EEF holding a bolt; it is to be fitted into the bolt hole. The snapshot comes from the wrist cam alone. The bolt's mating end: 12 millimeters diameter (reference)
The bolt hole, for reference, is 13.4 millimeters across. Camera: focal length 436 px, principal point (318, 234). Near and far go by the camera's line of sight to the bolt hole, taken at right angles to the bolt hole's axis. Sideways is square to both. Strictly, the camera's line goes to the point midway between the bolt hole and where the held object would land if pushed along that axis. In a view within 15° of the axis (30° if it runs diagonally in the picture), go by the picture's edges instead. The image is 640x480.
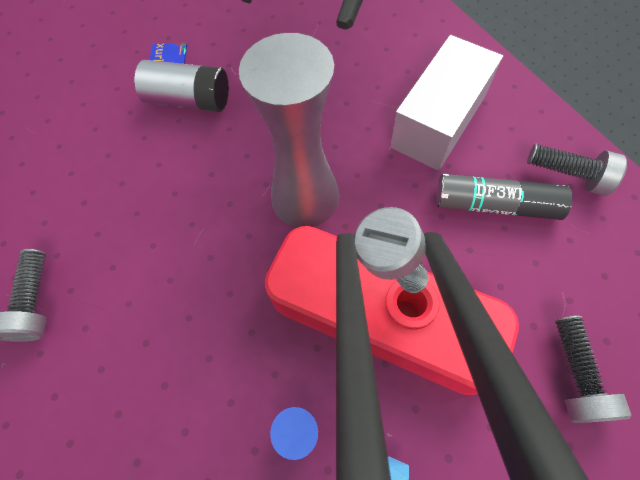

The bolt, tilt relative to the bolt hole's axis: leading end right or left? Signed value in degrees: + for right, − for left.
18
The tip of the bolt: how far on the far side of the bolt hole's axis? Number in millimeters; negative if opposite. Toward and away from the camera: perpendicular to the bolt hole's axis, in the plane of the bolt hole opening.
2.8
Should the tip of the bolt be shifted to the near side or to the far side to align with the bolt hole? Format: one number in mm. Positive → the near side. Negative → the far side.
2.8
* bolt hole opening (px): (412, 301)
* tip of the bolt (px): (414, 279)
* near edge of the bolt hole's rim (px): (406, 314)
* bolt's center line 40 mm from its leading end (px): (388, 241)
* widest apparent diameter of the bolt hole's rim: 31 px
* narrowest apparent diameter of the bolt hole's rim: 29 px
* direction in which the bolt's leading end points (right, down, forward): [0.40, 0.40, 0.83]
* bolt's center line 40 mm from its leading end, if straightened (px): (433, 239)
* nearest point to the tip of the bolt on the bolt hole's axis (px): (419, 289)
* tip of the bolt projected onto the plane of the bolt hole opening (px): (407, 292)
